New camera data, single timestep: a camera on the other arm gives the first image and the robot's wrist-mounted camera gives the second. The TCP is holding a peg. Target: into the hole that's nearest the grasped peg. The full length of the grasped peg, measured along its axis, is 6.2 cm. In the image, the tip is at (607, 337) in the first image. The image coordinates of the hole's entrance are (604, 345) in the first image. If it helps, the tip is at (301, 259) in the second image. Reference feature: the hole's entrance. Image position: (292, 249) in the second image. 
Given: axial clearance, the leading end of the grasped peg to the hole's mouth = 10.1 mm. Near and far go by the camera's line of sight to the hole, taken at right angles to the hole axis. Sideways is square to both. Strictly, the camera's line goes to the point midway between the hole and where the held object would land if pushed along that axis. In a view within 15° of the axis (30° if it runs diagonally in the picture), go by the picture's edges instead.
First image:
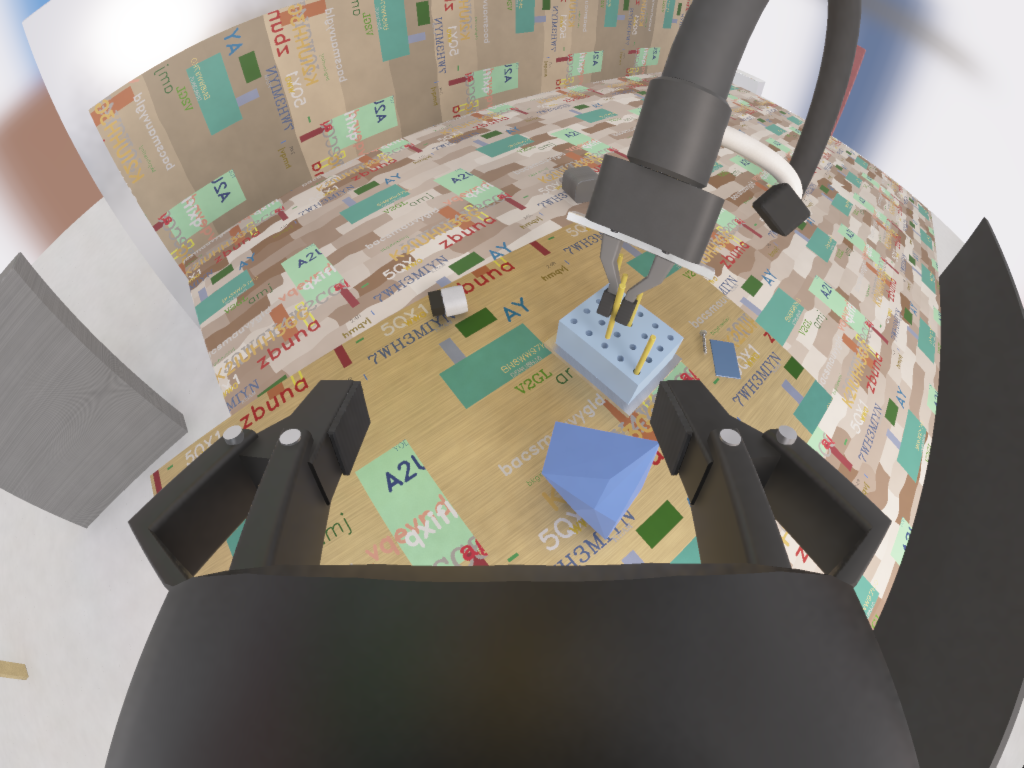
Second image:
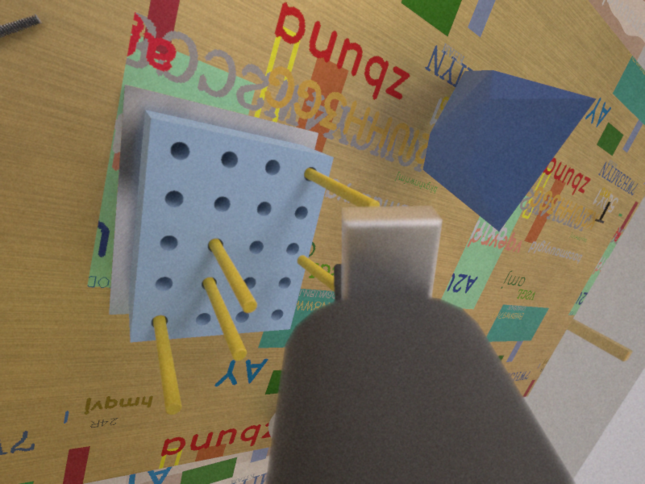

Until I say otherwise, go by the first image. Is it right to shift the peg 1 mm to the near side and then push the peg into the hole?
Not yet. Swing the peg's tail end 7° to the far side, pivoting on its tip. Then make that move, and guide it straight in.
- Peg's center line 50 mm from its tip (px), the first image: (619, 297)
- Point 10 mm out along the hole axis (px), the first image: (607, 337)
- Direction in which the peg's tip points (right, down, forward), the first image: [0.06, 0.43, 0.90]
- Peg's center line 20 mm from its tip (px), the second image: (330, 281)
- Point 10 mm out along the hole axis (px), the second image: (302, 259)
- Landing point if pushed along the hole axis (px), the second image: (291, 249)
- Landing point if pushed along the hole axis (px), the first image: (604, 344)
